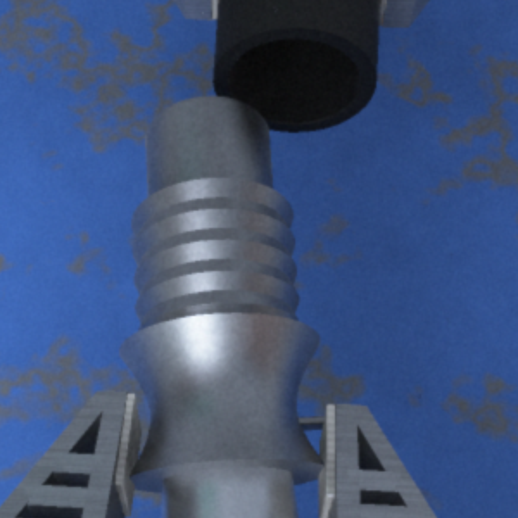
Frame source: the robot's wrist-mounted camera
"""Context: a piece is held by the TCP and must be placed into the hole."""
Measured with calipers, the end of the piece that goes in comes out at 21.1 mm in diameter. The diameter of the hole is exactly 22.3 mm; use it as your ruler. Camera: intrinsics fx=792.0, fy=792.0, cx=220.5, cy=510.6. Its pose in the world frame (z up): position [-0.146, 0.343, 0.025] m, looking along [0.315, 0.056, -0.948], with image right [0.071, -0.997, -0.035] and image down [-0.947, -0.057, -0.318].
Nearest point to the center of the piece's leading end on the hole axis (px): (291, 138)

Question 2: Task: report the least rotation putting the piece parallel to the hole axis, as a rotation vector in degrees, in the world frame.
[2, -1, -7]

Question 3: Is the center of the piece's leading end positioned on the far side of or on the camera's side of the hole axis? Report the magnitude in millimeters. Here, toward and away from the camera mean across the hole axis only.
Far side, 0.3 mm
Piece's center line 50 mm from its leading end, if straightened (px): (187, 423)

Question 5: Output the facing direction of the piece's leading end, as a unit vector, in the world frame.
[0.97, 0.12, 0.20]
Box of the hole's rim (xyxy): [229, 40, 360, 123]
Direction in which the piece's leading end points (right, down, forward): [-0.06, -0.99, 0.12]

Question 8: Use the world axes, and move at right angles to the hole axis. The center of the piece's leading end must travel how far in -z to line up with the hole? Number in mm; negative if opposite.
0.4
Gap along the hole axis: 9.5 mm

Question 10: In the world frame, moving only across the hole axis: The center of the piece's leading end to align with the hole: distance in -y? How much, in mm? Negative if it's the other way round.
14.2
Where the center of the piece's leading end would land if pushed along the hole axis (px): (210, 81)

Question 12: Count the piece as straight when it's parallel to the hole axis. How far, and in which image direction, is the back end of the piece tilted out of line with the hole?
7° to the right

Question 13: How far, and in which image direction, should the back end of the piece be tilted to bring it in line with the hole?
7° to the left
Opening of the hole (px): (293, 85)
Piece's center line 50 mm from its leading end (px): (224, 421)

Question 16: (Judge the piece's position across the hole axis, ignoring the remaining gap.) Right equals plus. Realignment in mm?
14.2 mm

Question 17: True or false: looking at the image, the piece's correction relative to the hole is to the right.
True
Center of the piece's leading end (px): (207, 134)
